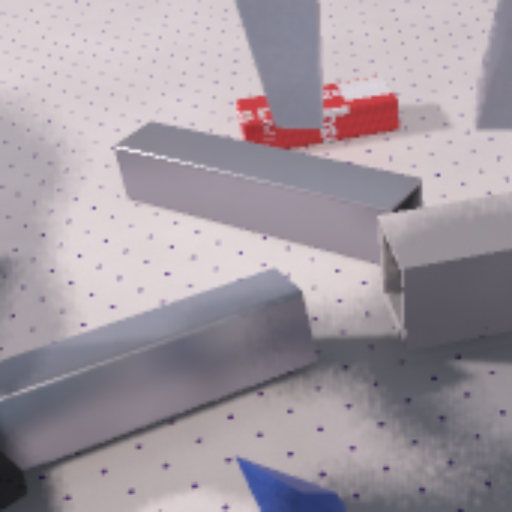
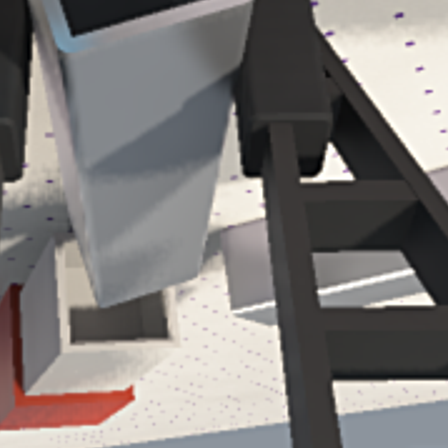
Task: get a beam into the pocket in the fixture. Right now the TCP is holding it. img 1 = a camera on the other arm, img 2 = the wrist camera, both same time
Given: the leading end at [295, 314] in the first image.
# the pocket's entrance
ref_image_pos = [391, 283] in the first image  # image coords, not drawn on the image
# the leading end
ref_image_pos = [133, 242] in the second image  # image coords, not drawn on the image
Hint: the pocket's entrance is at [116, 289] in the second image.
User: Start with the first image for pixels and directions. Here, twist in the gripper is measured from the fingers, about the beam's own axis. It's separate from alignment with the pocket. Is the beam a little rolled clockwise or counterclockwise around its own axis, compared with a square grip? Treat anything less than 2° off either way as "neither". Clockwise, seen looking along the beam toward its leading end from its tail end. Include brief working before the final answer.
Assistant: Across its leading end, its midline runs from [287, 277] to [303, 348]
Square in the fingers, that would run from [292, 283] to [299, 343]
So it's rolled about 17° counterclockwise
Answer: Counterclockwise
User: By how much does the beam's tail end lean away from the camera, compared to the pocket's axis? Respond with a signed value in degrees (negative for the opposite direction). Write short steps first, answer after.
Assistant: If it were straight, the beam would be seen about 86° from end-on
It's seen about 75° from end-on
Its tail end leans 86 - 75 = 11° towards the camera, so its leading end points away from the camera
Answer: -11
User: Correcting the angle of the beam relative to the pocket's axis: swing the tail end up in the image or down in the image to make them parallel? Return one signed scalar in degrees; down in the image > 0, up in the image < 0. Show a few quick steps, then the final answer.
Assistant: Leading end at [295, 314]
50 mm back along its center line: [102, 383]
If it were straight, that would be at [95, 351]
The difference has a component of 31.5 px down in the image
At about 4.17 px/mm, that's 31.5 / 4.17 = 7.6 mm
Its tail end leans asin(7.6 / 50) = 9° that way, so its leading end points up in the image
Answer: -9
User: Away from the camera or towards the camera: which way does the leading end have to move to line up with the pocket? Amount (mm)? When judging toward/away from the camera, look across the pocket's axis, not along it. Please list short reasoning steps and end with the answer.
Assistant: The first image: leading end at [295, 314], pocket at [391, 283]
The second image: leading end at [133, 242], pocket at [116, 289]
Let g be the gap along the axis, d the offset away from the first image's camera, and s the offset downward in the first image
s ≈ 3.2 mm
In the first image it looks 25.0 mm out along the axis: 0.98 g + 0.17 d = 25.0
In the second image it looks 8.4 mm out along the axis: 0.34 g + 0.93 d + 0.14 s = 8.4
Solving: g = 25.7 mm, d = -0.8 mm
Answer: 0.8 mm away
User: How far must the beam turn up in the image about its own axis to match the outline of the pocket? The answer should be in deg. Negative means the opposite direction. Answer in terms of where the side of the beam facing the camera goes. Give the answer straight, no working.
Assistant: -13
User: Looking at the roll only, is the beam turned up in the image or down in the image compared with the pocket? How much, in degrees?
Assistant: 13° up
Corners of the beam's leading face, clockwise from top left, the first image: [273, 266], [302, 290], [318, 363], [289, 334]
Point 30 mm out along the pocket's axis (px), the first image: [275, 304]
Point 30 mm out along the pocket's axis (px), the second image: [153, 246]
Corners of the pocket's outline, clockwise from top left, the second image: [64, 241], [159, 240], [170, 337], [71, 341]
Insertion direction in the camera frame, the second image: [-0.22, 0.44, 0.87]
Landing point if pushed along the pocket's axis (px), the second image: [104, 279]
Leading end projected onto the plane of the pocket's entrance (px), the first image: [394, 295]
